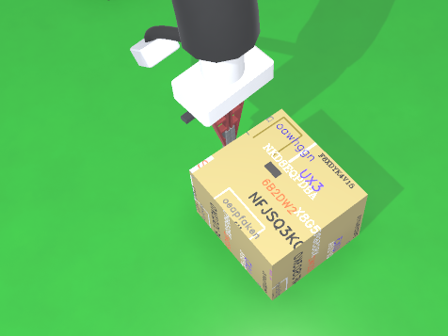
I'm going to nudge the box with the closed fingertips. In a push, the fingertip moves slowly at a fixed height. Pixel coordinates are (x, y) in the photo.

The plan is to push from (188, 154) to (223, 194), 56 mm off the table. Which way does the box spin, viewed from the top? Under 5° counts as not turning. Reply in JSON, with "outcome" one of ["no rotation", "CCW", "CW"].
{"outcome": "CCW"}
